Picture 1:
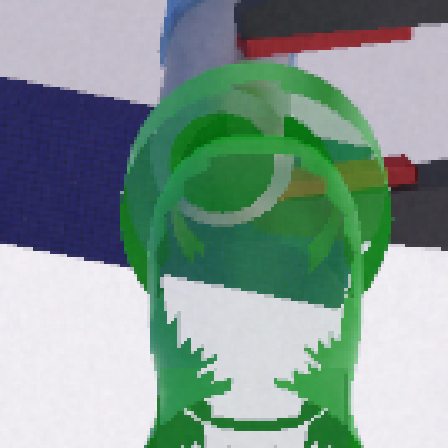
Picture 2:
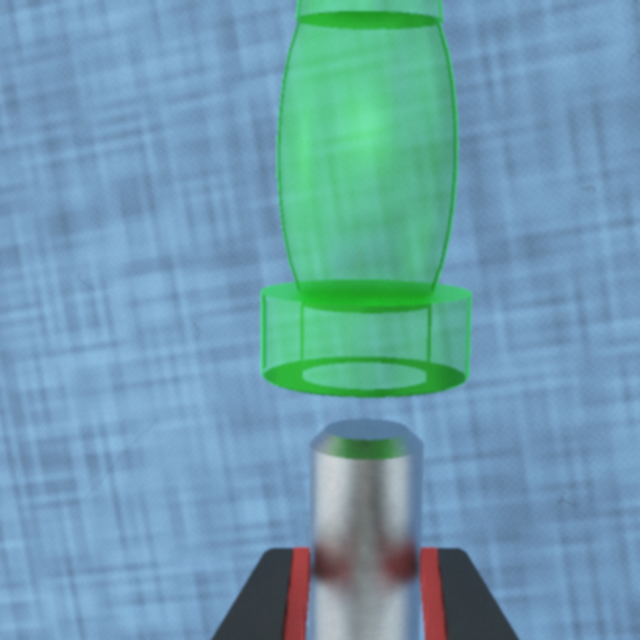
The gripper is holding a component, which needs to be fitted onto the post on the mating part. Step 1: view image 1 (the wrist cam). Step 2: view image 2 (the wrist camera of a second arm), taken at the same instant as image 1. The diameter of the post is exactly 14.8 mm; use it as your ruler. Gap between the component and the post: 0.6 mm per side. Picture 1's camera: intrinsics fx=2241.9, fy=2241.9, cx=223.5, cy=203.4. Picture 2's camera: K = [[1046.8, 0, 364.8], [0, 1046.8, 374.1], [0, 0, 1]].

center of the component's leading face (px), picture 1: [256, 186]
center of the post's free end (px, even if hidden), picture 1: [221, 163]
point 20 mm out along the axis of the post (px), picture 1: [218, 224]
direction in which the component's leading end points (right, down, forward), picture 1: [0.02, -0.30, 0.95]
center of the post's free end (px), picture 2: [366, 428]
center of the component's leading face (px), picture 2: [365, 375]
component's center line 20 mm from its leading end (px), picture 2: [367, 212]
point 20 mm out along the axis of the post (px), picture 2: [368, 273]
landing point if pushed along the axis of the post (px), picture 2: [364, 435]
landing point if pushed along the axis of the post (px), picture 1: [256, 164]
